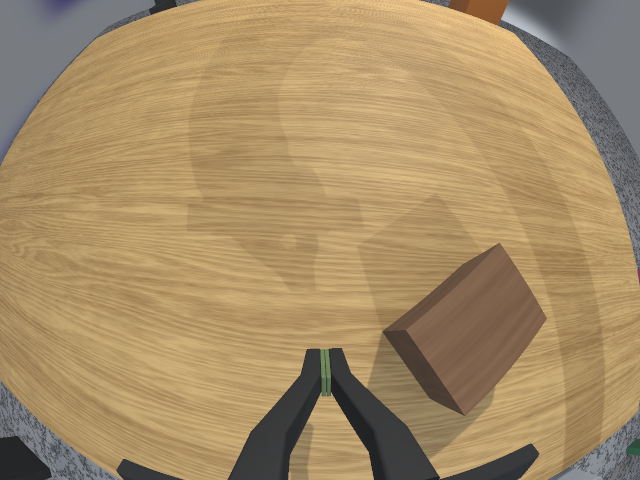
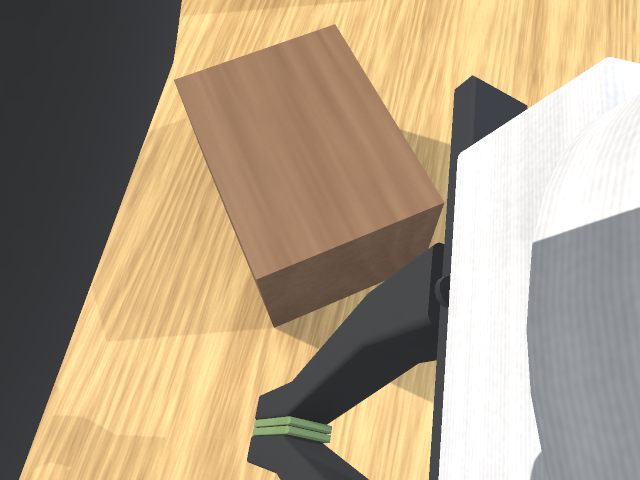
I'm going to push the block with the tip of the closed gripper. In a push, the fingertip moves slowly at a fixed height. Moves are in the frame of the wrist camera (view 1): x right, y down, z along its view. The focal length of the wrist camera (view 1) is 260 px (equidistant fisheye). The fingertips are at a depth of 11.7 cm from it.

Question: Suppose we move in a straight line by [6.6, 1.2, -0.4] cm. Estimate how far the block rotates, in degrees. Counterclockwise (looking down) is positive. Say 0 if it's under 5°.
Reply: 15

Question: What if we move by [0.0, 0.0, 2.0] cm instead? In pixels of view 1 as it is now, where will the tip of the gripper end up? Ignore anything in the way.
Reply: [323, 342]

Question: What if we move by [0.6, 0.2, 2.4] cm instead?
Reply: [334, 343]
